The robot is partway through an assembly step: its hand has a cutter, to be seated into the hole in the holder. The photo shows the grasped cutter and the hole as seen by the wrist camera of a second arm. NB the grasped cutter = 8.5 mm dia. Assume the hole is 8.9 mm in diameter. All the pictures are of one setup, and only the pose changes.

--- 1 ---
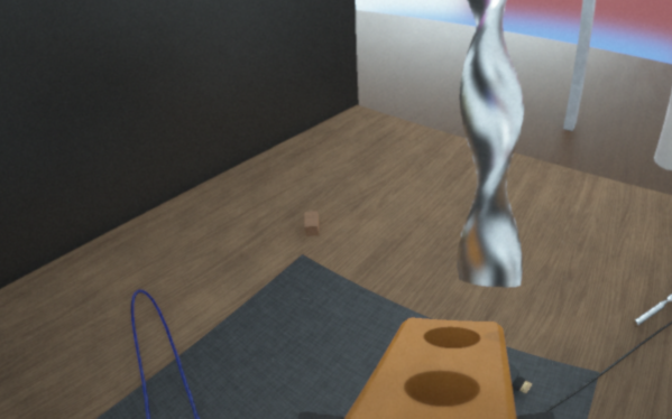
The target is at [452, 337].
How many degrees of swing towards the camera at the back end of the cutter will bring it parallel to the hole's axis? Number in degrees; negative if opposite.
-1
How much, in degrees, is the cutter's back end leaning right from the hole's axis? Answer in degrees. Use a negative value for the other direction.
-1
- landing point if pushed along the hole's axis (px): [483, 360]

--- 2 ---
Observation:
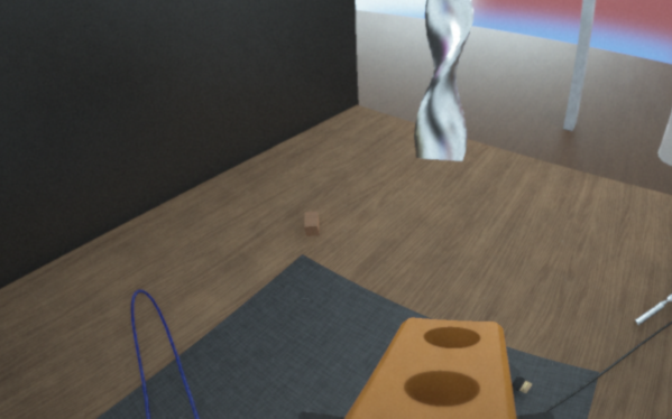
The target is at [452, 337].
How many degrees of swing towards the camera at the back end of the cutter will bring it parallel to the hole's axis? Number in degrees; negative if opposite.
-2
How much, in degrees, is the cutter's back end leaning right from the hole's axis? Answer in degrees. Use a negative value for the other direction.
3
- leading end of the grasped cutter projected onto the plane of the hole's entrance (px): [432, 329]

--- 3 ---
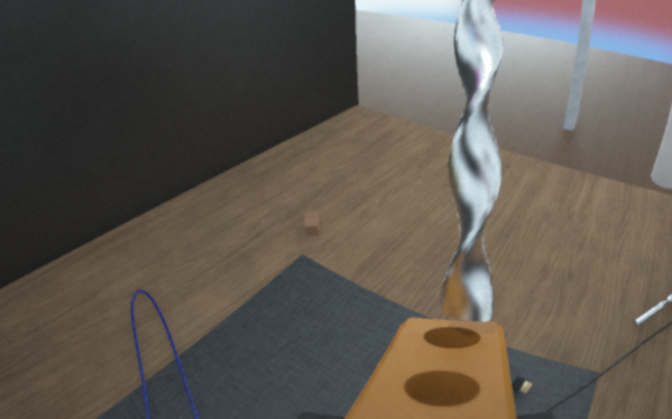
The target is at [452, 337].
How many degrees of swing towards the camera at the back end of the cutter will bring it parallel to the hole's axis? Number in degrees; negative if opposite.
1
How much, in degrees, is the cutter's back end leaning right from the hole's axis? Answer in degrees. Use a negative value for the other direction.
1
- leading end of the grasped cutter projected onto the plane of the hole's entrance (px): [464, 331]

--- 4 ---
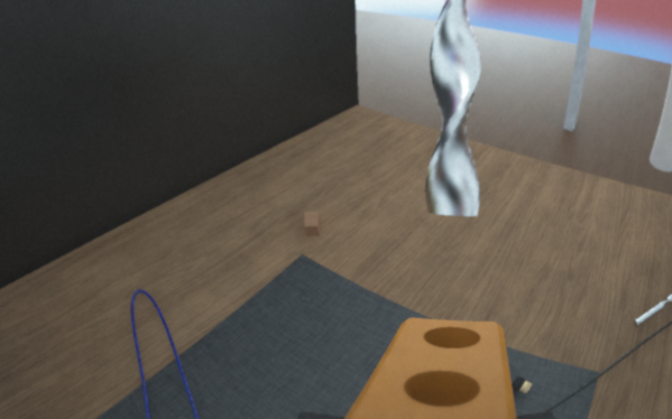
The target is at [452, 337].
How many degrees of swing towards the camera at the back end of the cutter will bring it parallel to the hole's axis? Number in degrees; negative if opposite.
0
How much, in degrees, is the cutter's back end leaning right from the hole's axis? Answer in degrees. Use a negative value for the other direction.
0
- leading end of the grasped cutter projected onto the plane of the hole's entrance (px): [446, 333]

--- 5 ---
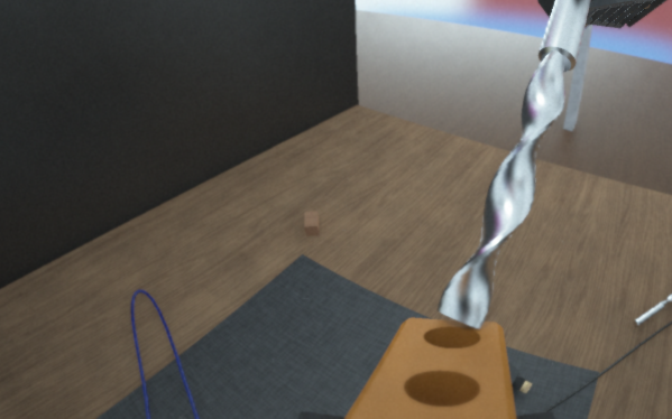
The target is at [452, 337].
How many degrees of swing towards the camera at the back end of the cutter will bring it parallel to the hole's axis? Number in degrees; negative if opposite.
16
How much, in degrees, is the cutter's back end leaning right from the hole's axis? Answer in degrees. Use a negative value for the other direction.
21
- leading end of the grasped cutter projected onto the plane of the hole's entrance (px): [457, 326]

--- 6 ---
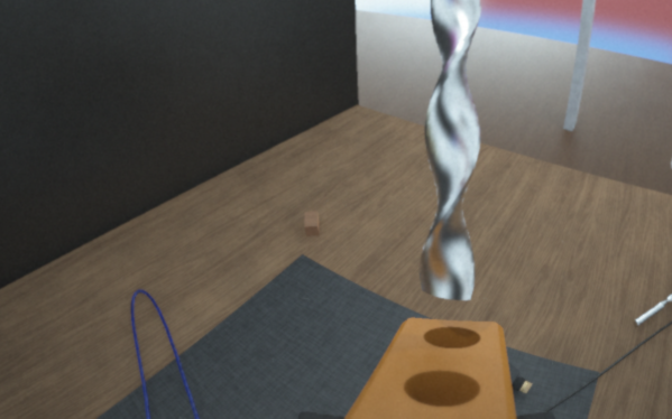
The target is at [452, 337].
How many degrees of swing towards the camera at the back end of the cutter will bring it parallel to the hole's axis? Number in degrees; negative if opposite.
-1
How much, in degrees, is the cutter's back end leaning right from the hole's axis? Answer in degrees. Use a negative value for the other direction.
0
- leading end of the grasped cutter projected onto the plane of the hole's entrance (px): [443, 336]
